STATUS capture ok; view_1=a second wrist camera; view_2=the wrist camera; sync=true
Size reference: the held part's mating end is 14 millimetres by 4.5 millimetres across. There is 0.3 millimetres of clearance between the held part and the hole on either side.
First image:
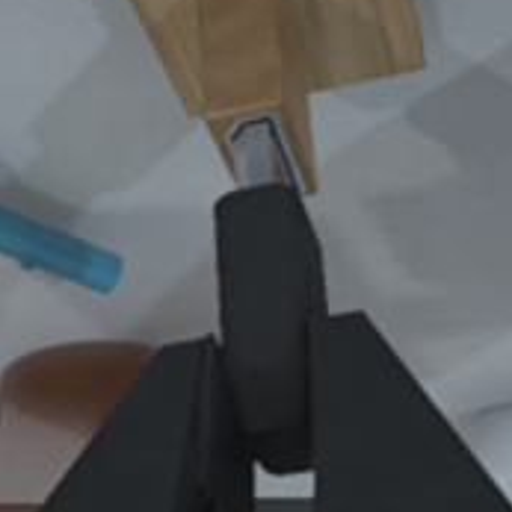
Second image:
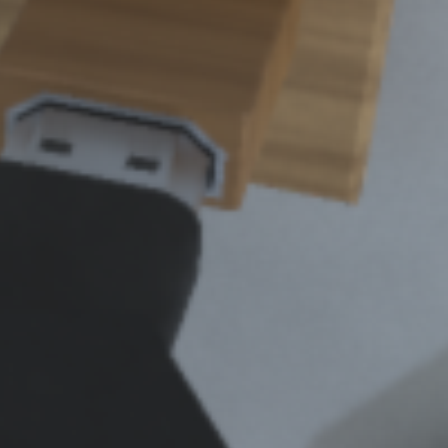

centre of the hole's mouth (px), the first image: (264, 159)
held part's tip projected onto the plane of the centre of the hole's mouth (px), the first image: (264, 159)
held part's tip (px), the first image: (264, 160)
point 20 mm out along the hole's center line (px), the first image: (276, 311)
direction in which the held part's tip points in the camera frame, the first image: [-0.07, -0.87, 0.48]
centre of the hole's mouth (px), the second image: (114, 141)
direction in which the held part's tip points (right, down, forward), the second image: [0.30, -0.66, 0.69]
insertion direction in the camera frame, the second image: [0.30, -0.66, 0.69]

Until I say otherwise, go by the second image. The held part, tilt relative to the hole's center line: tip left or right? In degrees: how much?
0.0°
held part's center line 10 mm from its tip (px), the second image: (75, 233)
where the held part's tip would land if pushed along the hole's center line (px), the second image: (114, 141)

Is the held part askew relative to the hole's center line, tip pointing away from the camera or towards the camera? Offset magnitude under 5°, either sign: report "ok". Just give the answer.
ok
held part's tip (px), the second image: (113, 143)
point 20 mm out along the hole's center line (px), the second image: (33, 332)
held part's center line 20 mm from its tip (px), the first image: (276, 312)
